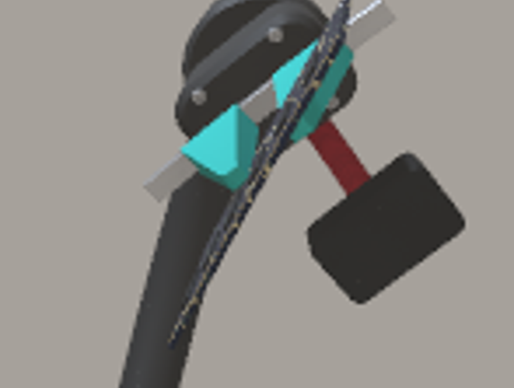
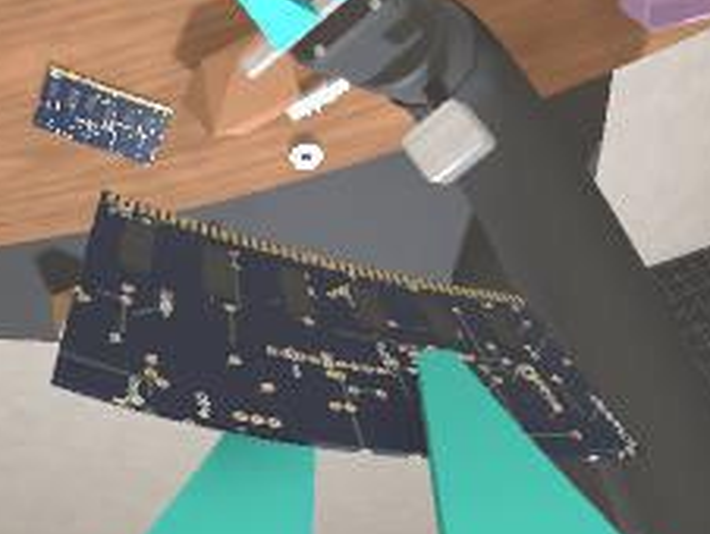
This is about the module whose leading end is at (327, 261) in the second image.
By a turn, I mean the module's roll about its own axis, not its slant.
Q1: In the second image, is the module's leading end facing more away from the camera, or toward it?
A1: away
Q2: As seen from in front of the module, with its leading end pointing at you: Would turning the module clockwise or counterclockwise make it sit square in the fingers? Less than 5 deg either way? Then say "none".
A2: clockwise
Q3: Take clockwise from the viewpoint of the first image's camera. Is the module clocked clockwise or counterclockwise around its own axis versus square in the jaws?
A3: counterclockwise
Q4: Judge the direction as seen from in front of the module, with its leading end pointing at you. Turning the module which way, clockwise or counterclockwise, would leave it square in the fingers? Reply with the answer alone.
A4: clockwise
